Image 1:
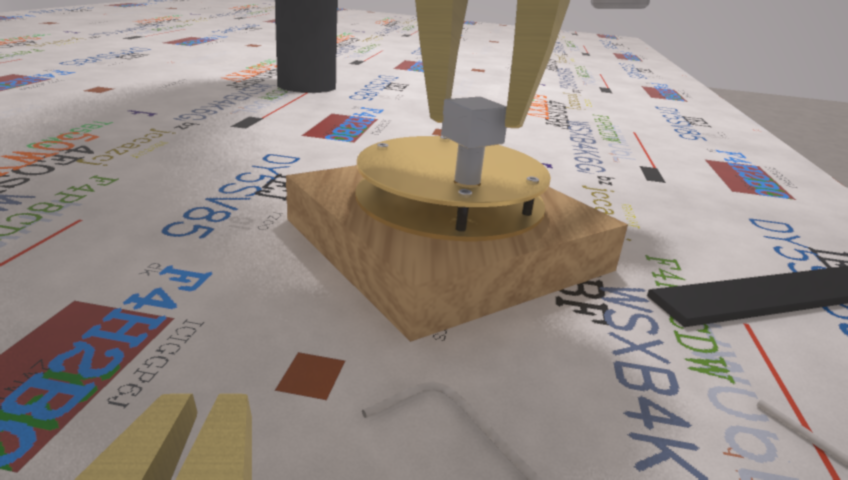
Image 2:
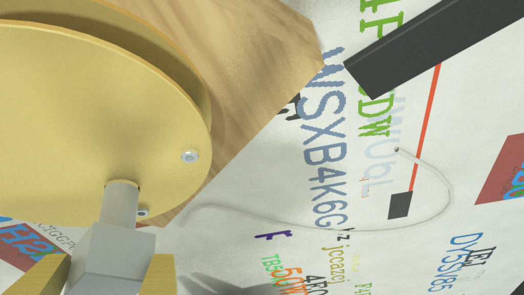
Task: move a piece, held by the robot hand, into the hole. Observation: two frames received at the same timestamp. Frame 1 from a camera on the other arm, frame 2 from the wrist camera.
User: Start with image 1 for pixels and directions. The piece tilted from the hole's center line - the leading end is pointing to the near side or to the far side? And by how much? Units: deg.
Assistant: 0°

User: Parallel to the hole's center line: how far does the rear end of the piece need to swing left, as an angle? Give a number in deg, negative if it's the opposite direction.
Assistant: 0

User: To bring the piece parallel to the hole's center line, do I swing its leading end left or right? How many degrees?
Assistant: 0°

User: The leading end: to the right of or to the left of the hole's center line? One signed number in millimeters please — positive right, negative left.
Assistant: 0
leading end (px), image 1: (467, 180)
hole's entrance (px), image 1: (467, 182)
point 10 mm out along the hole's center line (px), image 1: (469, 162)
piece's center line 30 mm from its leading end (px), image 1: (475, 115)
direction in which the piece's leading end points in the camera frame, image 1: [-0.08, 0.89, 0.45]
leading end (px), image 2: (121, 191)
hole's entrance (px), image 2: (122, 189)
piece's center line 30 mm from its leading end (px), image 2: (110, 271)
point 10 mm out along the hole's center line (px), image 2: (118, 213)
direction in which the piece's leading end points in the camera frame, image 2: [-0.10, -0.78, 0.62]
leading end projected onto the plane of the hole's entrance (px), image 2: (122, 189)
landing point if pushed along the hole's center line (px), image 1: (467, 182)
